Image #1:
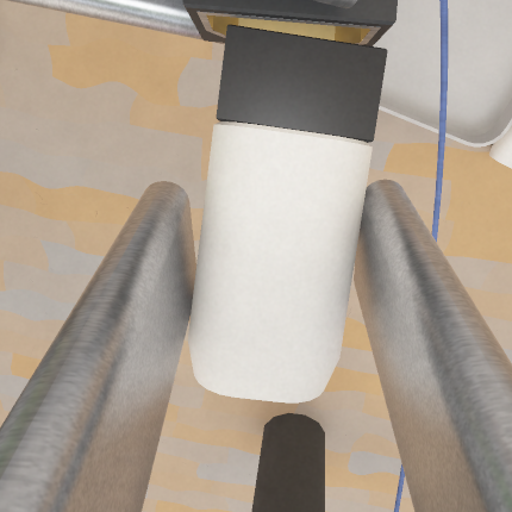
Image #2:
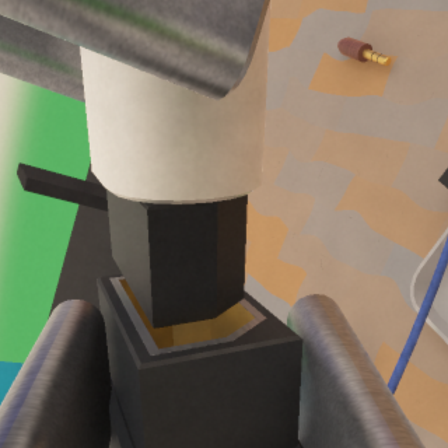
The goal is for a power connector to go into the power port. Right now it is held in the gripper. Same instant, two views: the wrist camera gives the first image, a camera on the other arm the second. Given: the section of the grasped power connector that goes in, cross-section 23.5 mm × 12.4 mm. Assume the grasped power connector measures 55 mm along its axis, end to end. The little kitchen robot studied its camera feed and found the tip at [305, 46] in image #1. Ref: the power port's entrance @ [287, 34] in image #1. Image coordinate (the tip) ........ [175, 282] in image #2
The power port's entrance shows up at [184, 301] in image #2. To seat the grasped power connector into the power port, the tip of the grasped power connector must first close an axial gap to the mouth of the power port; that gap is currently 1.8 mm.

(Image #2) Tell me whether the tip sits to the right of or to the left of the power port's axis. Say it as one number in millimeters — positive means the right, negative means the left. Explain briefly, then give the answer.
Tip at [175, 282], power port at [184, 301]
Gap along the axis ≈ 1.8 mm
Pushed straight in, it lands at [176, 294]
Its miss has a component of 7.0 px to the left
Scale that way ≈ 7.62 px/mm
Offset = 7.0 / 7.62 = 0.9 mm
=> -0.9
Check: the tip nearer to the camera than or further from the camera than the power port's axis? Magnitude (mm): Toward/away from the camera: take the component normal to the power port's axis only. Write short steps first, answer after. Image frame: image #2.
Image #2: tip at [175, 282], power port at [184, 301]
Image #1: tip at [305, 46], power port at [287, 34]
Let g be the gap along the axis, d the offset away from image #2's camera, and s the offset to the right in image #2
s ≈ -0.9 mm
In image #2 it looks 2.7 mm out along the axis: 0.93 g + 0.37 d = 2.7
In image #1 it looks 2.9 mm across the axis (right is positive): 0.96 d - 0.29 s = 2.9
Solving: g = 1.8 mm, d = 2.7 mm
=> further, 2.7 mm
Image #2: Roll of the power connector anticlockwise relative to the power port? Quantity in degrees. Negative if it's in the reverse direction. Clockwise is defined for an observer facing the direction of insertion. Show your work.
Across its tip, its midline runs from [129, 288] to [219, 275]
Matched to the power port, that would run from [129, 288] to [219, 276]
So it's rolled about 1° anticlockwise
=> +1
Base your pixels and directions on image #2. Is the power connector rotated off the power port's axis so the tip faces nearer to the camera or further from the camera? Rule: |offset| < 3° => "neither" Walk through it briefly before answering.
If it were straight, the power connector would be seen about 70° from end-on
It's seen about 66° from end-on
Its rear end leans 70 - 66 = 4° nearer to the camera, so its tip points further from the camera
=> further
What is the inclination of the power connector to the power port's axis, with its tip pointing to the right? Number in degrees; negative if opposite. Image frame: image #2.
-1
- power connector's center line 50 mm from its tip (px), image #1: [264, 348]
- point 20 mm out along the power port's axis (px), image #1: [279, 160]
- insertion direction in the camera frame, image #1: [0.06, -0.99, -0.10]
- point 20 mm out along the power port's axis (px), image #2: [176, 139]
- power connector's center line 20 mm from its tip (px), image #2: [171, 123]
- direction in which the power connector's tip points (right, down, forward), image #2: [0.00, 0.90, 0.44]
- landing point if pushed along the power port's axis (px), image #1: [306, 35]
